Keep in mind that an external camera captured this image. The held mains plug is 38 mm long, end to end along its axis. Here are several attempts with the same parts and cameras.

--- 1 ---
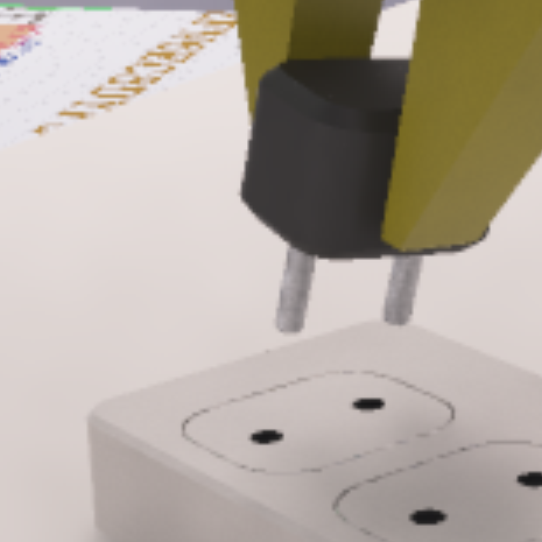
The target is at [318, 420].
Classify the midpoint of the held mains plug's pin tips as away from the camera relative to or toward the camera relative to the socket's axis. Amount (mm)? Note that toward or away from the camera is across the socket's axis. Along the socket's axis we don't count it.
Away, 5.1 mm
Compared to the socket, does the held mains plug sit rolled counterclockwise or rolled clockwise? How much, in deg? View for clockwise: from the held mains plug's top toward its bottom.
Clockwise, 6 degrees
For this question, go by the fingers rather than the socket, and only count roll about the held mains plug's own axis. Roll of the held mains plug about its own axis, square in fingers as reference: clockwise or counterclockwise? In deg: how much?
Clockwise, 6 degrees
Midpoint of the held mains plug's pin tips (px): [342, 325]
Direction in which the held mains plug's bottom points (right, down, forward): [-0.15, 0.90, 0.40]

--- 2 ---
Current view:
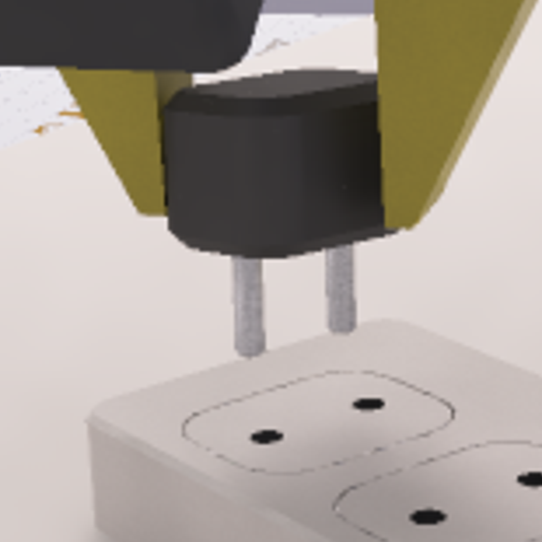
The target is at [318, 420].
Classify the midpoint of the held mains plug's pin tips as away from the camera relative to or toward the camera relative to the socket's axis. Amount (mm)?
Toward, 1.6 mm
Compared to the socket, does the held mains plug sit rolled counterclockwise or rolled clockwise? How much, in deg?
Counterclockwise, 9 degrees
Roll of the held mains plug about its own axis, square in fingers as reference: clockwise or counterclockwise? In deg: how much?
Clockwise, 27 degrees
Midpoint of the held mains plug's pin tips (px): [296, 343]
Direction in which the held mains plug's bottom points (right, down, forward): [0.05, 0.97, 0.22]

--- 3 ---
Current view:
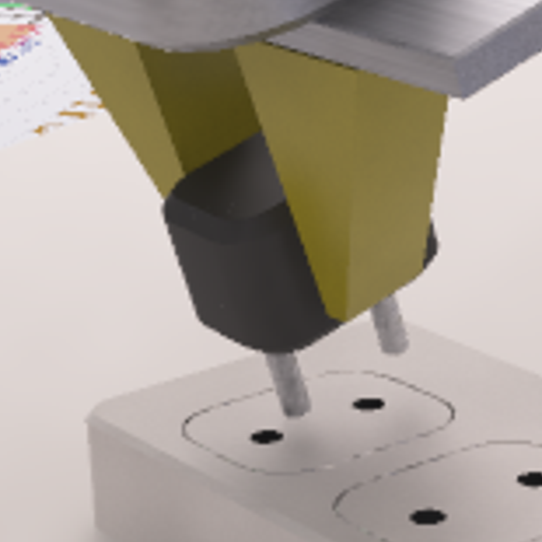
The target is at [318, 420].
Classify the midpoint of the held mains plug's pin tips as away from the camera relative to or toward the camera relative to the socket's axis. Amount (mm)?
Away, 3.1 mm
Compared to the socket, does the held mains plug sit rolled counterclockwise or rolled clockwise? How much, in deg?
Clockwise, 2 degrees
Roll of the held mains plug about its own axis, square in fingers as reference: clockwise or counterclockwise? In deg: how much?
Clockwise, 3 degrees
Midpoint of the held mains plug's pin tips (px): [347, 380]
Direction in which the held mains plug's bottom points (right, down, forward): [0.29, 0.82, 0.49]

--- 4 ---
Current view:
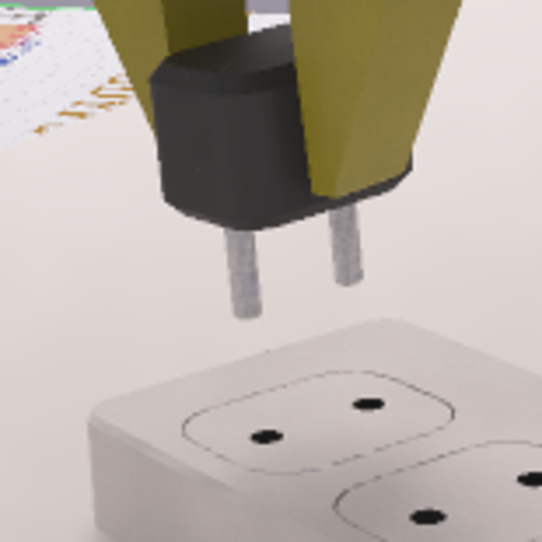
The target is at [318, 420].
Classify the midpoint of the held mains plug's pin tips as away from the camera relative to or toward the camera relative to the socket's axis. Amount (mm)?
Away, 2.9 mm
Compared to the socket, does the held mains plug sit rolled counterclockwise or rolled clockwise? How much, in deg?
Counterclockwise, 2 degrees
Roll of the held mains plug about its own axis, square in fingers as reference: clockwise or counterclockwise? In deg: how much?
Clockwise, 6 degrees
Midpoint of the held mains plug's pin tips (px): [299, 299]
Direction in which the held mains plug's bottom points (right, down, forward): [0.11, 0.94, 0.33]

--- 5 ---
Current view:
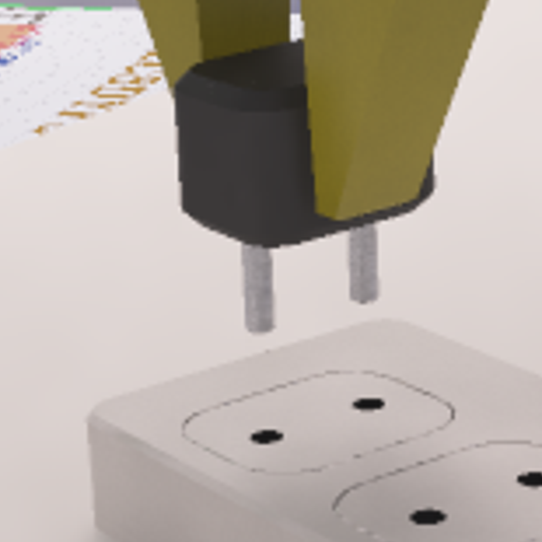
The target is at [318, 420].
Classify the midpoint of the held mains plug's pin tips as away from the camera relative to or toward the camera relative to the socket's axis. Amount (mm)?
0.0 mm
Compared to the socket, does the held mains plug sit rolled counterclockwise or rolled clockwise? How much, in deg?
0 degrees
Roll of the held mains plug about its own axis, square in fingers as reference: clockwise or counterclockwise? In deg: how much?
0 degrees
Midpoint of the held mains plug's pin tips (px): [313, 314]
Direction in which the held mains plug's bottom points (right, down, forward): [0.06, 0.93, 0.35]

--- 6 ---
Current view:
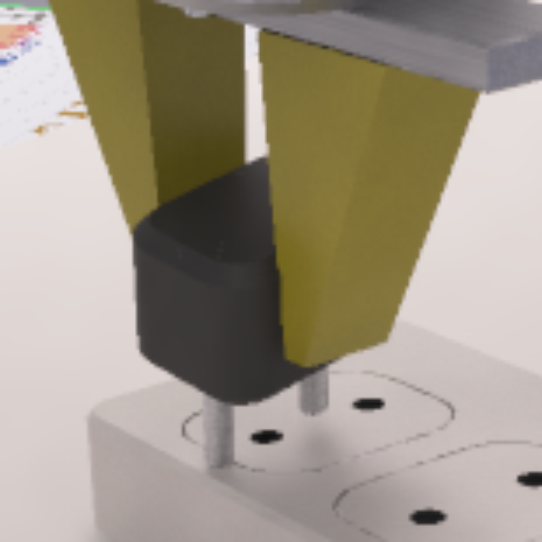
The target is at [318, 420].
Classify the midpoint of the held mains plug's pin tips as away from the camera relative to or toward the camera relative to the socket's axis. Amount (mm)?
Toward, 8.6 mm
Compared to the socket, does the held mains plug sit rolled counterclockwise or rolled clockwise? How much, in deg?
Counterclockwise, 8 degrees
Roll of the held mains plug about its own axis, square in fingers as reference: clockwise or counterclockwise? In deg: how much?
Counterclockwise, 8 degrees
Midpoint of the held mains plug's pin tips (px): [267, 435]
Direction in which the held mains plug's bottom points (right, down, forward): [0.04, 0.84, 0.54]

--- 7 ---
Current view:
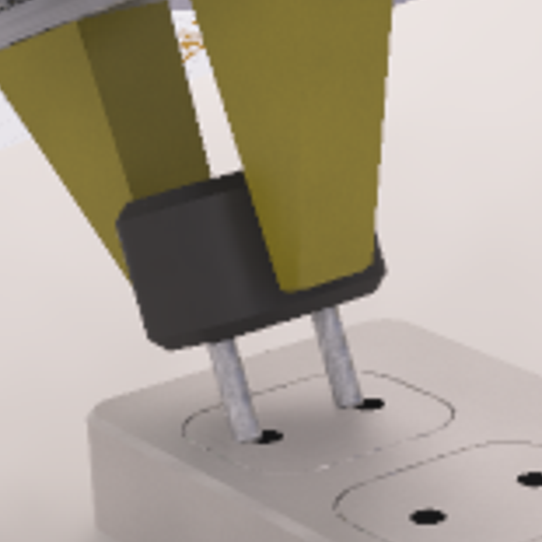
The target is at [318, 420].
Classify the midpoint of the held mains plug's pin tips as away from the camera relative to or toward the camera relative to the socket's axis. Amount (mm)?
Toward, 2.9 mm
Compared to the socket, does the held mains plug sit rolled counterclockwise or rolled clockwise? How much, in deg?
Counterclockwise, 1 degree
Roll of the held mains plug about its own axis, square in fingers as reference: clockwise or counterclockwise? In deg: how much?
Clockwise, 6 degrees
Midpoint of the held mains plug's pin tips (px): [300, 423]
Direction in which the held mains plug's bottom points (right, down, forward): [0.27, 0.96, 0.05]

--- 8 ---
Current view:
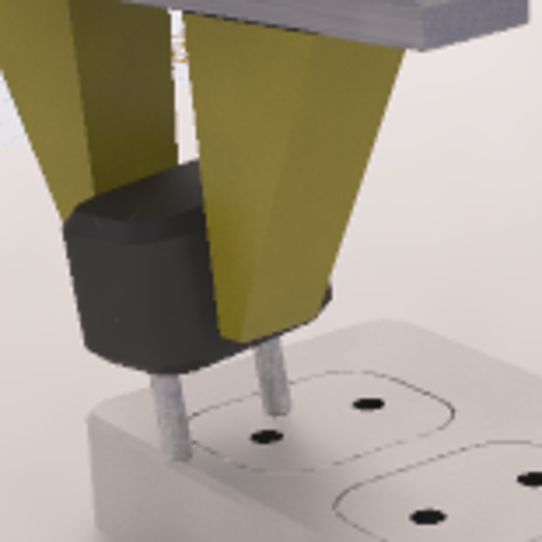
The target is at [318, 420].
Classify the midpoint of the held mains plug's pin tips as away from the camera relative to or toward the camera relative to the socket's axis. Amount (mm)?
Toward, 6.3 mm
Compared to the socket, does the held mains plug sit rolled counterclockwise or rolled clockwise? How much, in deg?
Counterclockwise, 4 degrees
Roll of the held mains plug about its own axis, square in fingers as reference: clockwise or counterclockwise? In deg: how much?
0 degrees
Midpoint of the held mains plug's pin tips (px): [229, 434]
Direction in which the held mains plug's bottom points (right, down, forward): [0.18, 0.93, 0.32]
